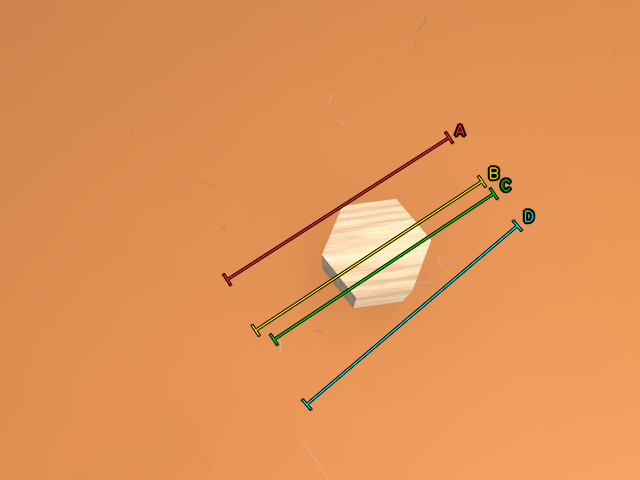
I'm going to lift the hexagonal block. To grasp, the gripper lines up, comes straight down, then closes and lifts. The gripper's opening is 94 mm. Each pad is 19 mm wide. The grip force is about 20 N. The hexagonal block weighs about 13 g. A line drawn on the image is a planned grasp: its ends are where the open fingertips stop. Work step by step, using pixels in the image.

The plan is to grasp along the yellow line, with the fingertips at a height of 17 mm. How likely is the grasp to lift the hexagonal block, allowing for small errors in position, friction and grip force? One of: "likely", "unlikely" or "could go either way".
Open fingertips: (255, 330) and (481, 181)
Way in: clear.
The fingers overlap it by 8 mm from their tips.
Width at the pads: 32 mm
Once gripped, the pads press on it head-on.
Weight: about 13 g
Center of mass: (373, 255), 0 mm horizontally from the middle of where it's gripped
The pads can hold that.
Answer: likely
